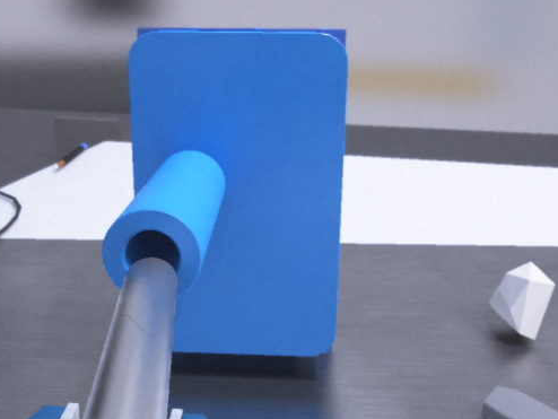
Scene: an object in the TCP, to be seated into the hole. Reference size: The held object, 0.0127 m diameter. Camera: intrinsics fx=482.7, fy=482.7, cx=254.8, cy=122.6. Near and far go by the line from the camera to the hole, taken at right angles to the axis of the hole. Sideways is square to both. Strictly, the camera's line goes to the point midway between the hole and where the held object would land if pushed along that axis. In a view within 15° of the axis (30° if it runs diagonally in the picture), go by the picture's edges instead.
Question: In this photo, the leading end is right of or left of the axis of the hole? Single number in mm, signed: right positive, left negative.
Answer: 2.7
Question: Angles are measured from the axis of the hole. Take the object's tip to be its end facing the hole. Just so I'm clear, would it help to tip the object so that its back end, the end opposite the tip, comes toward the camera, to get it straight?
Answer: No
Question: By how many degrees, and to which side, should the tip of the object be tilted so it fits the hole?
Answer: 7.8° to the right
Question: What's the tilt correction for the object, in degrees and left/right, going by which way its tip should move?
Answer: 7.8° right
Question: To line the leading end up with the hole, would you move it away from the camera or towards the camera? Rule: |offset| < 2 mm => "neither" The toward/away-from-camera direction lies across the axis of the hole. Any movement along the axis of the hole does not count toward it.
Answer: Towards
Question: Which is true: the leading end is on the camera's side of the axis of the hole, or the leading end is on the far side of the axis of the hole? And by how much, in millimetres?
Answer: Far side, 3.5 mm
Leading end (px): (150, 281)
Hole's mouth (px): (151, 256)
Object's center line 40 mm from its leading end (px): (127, 407)
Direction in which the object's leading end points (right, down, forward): [-0.12, -0.18, 0.98]
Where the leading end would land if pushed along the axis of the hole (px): (155, 273)
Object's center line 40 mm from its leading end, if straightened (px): (87, 410)
